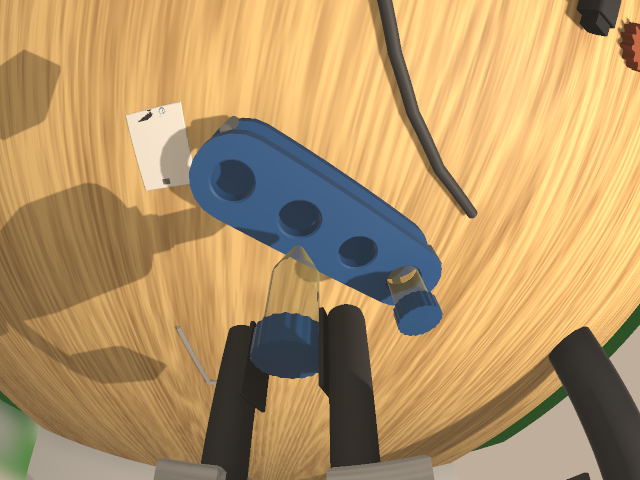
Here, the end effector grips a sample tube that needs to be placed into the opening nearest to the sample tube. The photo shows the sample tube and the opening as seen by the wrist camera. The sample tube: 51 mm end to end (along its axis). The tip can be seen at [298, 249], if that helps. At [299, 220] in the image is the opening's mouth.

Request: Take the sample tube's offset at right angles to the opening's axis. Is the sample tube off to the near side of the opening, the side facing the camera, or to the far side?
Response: far

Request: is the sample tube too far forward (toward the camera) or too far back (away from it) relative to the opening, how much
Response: too far back, 6.7 mm
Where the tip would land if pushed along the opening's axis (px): [298, 233]

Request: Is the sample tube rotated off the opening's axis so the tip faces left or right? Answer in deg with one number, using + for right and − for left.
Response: +5

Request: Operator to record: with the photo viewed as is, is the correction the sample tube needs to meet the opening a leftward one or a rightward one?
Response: Rightward

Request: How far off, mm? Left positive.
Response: 0.6 mm
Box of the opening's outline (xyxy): [278, 201, 320, 237]
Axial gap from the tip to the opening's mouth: 11.8 mm
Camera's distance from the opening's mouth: 12.6 cm

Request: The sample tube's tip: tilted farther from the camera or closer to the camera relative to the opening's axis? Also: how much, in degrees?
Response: Closer, 2°
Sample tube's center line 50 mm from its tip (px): [288, 360]
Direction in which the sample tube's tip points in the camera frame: [-0.01, -0.60, 0.80]
